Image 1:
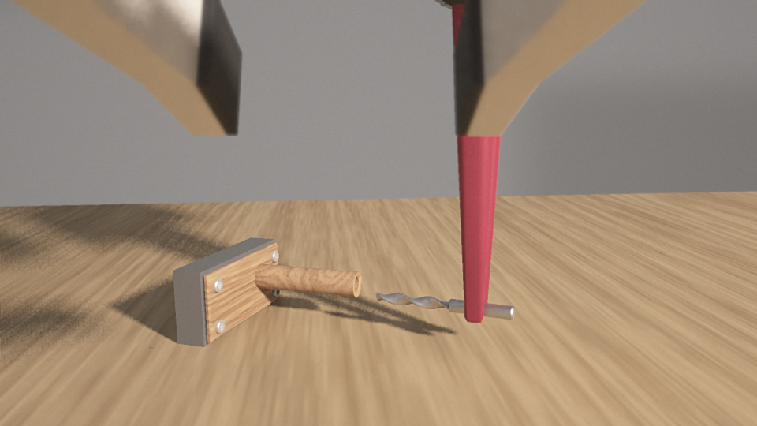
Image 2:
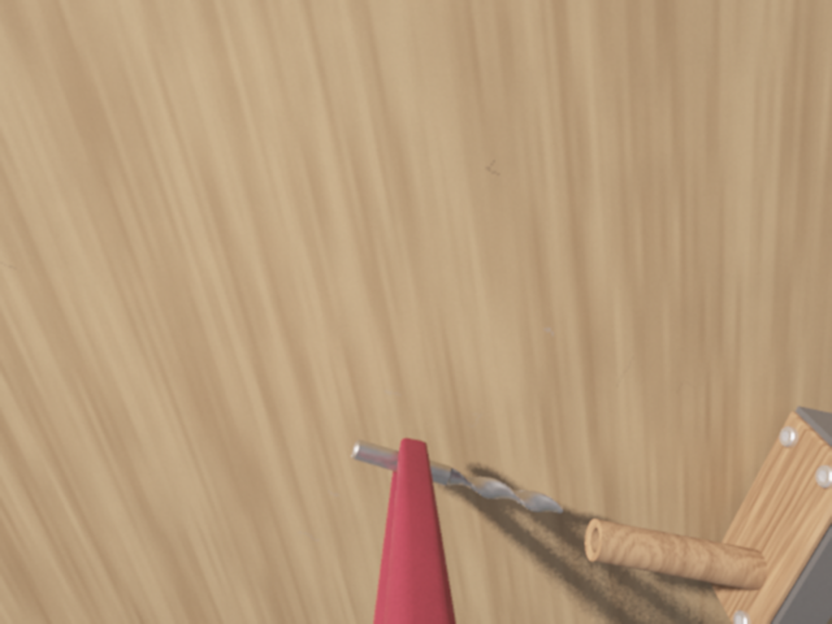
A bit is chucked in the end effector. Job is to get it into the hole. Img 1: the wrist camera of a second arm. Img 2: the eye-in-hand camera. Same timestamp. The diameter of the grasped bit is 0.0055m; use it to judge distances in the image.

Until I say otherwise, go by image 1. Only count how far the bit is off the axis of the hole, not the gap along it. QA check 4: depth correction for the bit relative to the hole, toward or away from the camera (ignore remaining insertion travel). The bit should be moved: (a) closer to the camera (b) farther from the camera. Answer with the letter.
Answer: b
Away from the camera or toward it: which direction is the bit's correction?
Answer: Away from the camera.
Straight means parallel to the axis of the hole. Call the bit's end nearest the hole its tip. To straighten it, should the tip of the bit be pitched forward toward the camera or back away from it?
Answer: The tip should be pitched forward toward the camera.
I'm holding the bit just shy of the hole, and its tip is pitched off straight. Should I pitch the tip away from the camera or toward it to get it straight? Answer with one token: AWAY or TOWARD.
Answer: TOWARD
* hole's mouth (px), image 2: (593, 539)
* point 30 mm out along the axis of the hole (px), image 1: (422, 290)
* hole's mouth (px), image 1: (357, 284)
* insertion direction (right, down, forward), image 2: [0.97, 0.21, 0.09]
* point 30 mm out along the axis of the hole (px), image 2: (490, 520)
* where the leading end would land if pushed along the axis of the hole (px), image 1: (352, 293)
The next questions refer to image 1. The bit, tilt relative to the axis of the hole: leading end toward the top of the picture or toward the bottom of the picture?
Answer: up
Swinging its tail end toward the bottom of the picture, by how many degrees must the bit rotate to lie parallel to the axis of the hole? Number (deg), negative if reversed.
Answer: -1.6
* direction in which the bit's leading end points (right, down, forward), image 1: [-0.91, -0.06, 0.42]
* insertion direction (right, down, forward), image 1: [-0.95, -0.05, 0.31]
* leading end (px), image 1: (377, 296)
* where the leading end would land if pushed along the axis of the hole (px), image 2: (598, 515)
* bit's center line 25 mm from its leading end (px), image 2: (475, 484)
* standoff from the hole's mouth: 11.6 mm
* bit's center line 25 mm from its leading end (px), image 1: (431, 303)
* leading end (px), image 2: (558, 508)
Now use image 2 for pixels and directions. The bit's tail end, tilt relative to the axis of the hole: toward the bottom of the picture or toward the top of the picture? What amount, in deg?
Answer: 5.0 deg up
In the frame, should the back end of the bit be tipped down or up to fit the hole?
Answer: down
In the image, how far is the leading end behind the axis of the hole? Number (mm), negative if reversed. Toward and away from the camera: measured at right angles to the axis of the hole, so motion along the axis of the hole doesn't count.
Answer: -1.9
